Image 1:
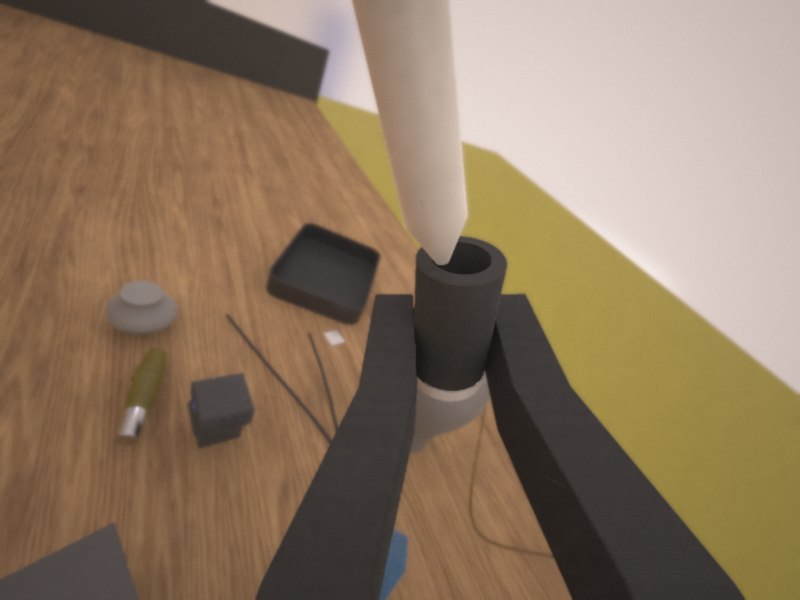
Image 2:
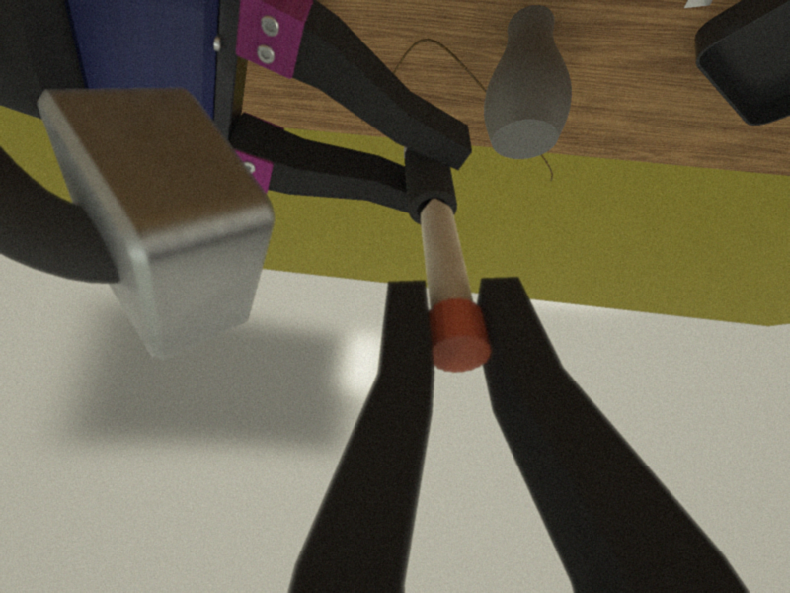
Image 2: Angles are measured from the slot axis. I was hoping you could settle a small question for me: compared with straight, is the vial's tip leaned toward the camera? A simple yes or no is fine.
No
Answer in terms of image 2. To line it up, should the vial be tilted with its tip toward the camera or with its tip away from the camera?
Tilt it 14° with its tip toward the camera.
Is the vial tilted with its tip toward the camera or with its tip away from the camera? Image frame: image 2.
It's tilted 14° with its tip away from the camera.
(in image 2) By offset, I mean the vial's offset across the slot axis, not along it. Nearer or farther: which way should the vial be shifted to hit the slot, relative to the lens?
Farther
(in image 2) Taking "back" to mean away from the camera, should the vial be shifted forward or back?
back
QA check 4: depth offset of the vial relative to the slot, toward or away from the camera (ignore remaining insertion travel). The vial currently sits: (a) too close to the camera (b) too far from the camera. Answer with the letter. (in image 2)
a
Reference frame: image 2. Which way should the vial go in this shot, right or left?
It should go left.
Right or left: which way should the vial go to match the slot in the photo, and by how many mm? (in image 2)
Left, 0.9 mm
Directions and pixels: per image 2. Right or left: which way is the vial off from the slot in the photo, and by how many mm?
Right, 0.9 mm
